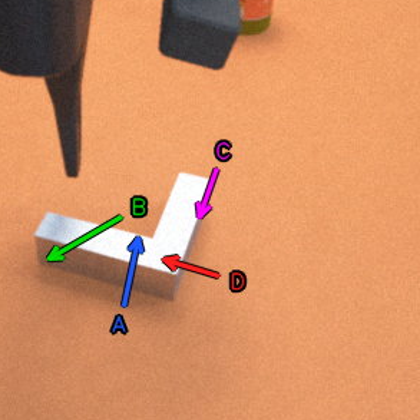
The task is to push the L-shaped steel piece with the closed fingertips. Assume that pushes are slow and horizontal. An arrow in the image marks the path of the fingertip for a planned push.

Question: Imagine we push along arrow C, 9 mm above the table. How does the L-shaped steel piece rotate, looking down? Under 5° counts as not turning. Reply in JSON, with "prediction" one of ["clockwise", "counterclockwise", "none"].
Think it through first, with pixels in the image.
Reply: The push goes from (216, 169) to (199, 216).
In the image, it goes mostly down.
The center of mass is at (139, 242).
The push's line passes right of the center of mass.
Pushing down, right of the center of mass, turns it clockwise.
Answer: {"prediction": "clockwise"}
